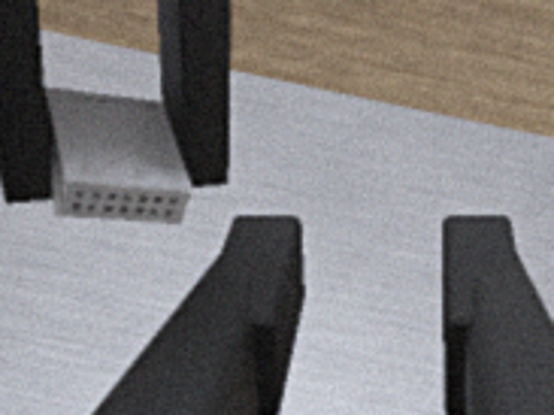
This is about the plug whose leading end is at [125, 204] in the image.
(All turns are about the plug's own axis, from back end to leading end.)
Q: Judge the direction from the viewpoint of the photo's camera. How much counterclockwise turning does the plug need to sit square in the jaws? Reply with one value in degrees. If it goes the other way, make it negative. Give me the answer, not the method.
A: 12.4
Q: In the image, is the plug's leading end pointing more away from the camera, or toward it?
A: toward
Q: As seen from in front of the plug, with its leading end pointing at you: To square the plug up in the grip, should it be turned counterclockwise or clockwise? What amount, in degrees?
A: 12.4° counterclockwise
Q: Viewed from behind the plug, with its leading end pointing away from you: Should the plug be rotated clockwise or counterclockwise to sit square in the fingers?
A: clockwise
